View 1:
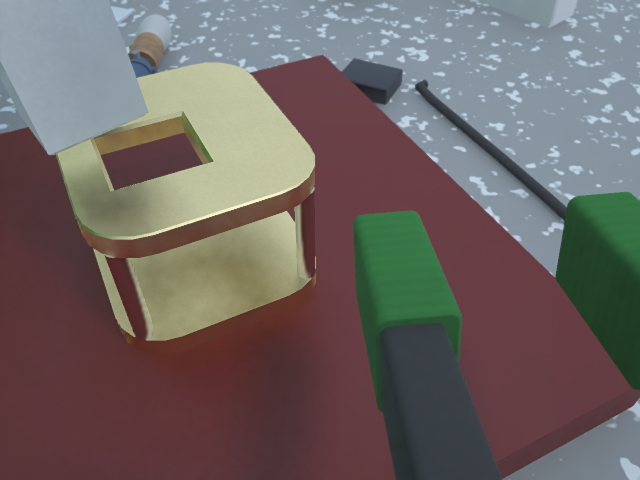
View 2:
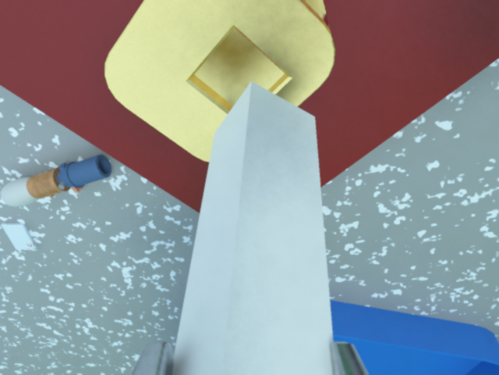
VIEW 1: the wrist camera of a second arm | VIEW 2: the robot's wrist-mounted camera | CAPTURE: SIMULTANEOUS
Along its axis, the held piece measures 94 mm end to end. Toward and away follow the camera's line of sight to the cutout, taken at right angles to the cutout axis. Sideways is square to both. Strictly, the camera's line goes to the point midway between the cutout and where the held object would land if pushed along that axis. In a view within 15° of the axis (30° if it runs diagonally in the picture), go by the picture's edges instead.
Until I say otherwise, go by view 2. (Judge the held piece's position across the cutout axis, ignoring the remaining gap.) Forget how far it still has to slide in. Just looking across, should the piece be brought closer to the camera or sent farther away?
closer
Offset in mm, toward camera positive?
-7.2 mm
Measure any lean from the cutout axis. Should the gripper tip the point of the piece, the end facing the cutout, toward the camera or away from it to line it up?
Away from it
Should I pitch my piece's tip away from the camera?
Yes.
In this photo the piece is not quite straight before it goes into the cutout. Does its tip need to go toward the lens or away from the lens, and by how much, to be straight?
Away from the lens, 7°
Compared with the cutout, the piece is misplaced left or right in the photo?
Right
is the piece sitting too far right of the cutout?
yes
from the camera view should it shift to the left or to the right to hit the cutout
to the left
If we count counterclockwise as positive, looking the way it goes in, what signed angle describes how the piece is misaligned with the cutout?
10°
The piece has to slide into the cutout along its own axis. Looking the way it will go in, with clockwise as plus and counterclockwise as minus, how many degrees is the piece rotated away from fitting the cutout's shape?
-10°
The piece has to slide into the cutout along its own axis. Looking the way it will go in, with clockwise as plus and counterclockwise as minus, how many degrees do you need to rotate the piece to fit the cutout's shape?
+10°
